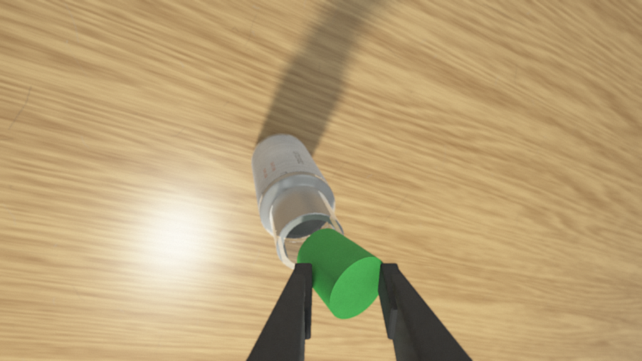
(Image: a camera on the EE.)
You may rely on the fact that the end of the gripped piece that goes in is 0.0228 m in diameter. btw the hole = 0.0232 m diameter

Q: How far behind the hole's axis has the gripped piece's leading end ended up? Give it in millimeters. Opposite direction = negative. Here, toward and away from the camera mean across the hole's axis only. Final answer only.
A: -1

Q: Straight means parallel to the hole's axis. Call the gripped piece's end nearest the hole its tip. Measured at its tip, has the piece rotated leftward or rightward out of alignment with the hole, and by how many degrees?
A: Leftward, 18°

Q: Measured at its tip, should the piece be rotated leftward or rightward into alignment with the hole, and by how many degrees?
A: Rightward, 18°

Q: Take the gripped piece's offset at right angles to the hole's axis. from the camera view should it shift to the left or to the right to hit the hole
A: to the left

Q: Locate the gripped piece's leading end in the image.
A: (320, 252)

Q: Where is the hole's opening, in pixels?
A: (311, 243)

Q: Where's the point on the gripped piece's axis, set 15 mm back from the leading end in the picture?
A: (342, 273)

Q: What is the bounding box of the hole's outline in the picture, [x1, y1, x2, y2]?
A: [283, 219, 338, 266]

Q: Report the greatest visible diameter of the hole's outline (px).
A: 56

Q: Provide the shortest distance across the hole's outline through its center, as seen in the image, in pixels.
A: 45

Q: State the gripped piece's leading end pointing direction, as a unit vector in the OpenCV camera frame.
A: [-0.54, -0.34, 0.77]

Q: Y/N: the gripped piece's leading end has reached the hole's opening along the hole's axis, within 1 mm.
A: No

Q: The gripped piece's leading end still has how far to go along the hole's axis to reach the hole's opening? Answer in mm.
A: 8 mm

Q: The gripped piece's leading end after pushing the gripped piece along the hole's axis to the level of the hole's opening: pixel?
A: (315, 240)
